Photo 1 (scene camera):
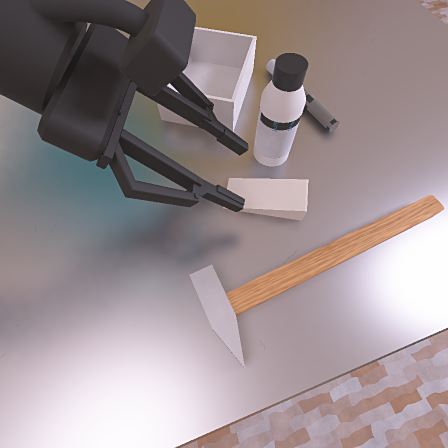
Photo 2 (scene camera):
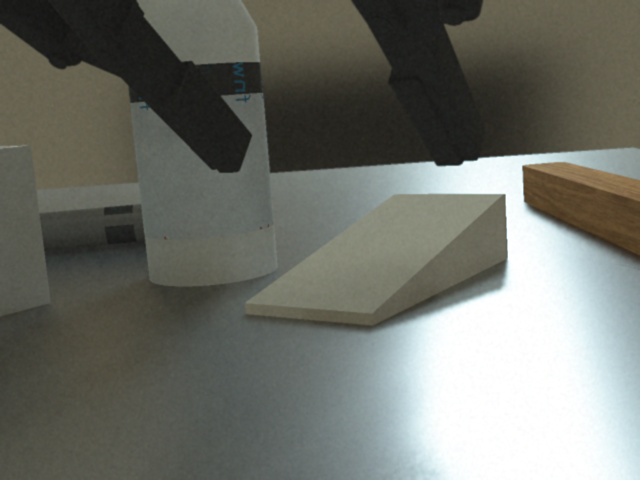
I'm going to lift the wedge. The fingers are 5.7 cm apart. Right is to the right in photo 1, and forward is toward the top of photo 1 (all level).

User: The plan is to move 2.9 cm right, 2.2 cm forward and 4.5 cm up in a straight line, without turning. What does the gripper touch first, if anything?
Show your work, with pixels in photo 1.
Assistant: Path of the gripper's tip: (242, 176) to (278, 125)
Height above the table: 4.2 cm to 8.6 cm
After 3.4 cm, a finger hits the bottle at (267, 114).
Answer: The bottle
